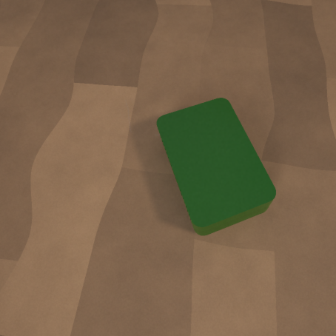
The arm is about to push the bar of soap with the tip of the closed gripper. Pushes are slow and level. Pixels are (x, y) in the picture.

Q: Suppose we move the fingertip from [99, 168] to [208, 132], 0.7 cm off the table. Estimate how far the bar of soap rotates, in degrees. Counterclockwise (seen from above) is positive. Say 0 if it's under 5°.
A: -39
